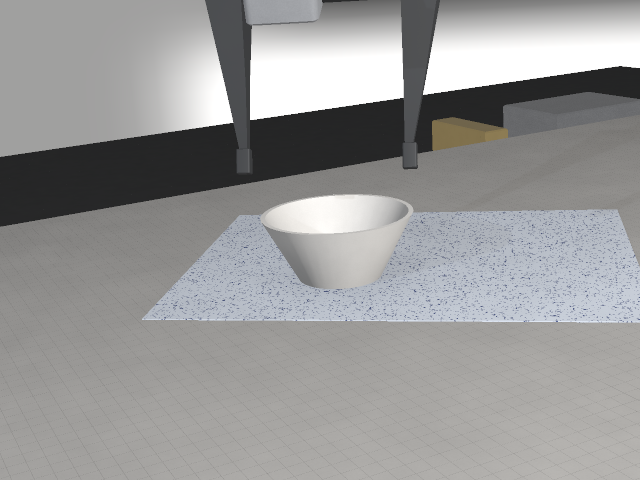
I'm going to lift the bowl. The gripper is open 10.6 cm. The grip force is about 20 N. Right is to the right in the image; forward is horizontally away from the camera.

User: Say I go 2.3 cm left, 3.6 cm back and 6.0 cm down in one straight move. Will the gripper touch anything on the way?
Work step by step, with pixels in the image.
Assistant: Path of the gripper's tip: [326, 171] to [298, 272]
Height above the table: 8.6 cm to 2.6 cm
Nothing is in the way.
Answer: No
